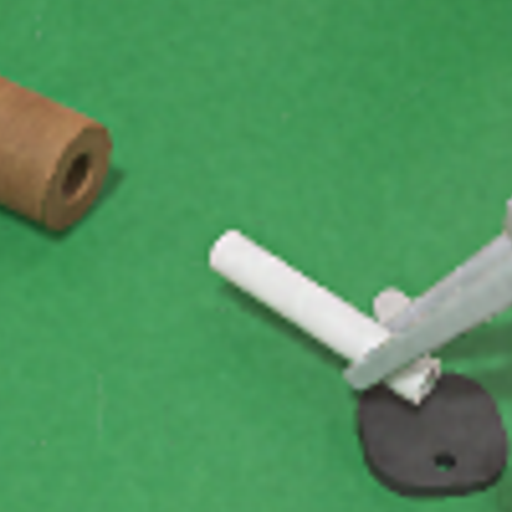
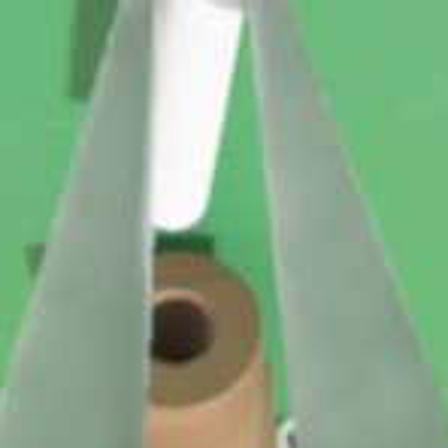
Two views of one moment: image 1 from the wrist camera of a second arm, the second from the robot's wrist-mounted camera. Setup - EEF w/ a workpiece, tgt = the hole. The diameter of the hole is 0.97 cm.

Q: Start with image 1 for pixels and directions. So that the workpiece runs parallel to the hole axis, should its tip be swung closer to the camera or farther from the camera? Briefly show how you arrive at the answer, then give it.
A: If it were straight, the workpiece would be seen about 70° from end-on
It's seen about 66° from end-on
Its rear end leans 70 - 66 = 4° closer to the camera, so its tip points farther from the camera
Final answer: Closer
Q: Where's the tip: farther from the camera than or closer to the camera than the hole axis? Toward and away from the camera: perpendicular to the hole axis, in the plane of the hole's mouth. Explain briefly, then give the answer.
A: Image 1: tip at [223, 249], hole at [78, 177]
Image 2: tip at [170, 196], hole at [175, 327]
Let g be the gap along the axis, d the offset away from image 1's camera, and s the offset downward in image 1
s ≈ 0.2 mm
In image 1 it looks 30.3 mm out along the axis: 0.9 g + 0.44 d = 30.3
In image 2 it looks 0.6 mm across the axis (right is positive): -0.64 d + 0.77 s = 0.6
Solving: g = 34.0 mm, d = -0.7 mm
Final answer: Closer
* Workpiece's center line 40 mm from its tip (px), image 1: [394, 362]
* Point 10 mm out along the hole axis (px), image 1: [120, 197]
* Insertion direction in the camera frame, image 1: [-0.81, -0.41, 0.42]
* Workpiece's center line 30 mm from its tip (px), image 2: [196, 36]
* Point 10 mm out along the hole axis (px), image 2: [172, 291]
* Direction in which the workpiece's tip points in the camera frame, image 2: [-0.10, 0.66, 0.74]
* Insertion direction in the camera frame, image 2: [0.03, 0.64, 0.77]
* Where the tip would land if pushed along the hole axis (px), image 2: [180, 330]
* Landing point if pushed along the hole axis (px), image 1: [76, 177]
